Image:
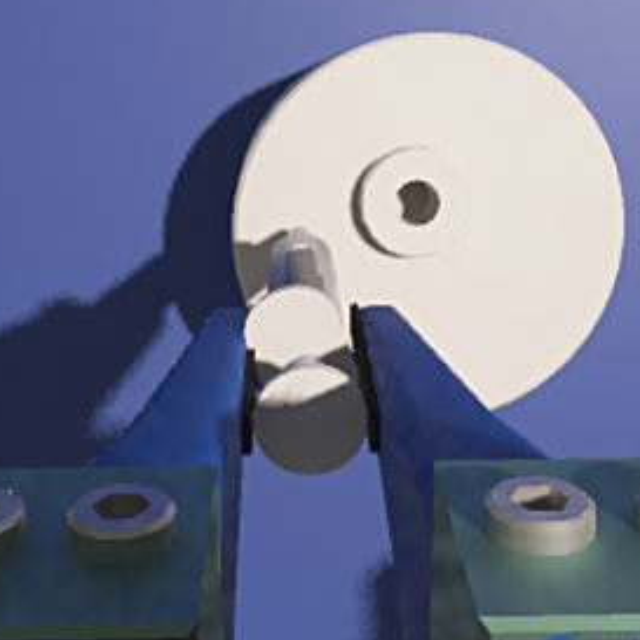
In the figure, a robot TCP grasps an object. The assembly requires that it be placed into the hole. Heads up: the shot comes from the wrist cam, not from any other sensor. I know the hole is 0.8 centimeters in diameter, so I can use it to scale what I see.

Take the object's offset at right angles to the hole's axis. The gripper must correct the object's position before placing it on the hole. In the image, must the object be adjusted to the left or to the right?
To the right

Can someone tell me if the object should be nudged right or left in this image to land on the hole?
It should be nudged right.

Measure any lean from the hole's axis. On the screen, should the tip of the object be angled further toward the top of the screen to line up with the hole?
No

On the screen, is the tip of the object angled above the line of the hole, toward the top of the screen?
Yes

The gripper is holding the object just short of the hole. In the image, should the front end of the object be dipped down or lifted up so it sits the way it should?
down

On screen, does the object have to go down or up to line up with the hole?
Up

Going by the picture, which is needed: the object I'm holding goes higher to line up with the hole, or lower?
higher

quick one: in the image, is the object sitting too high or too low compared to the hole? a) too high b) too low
b
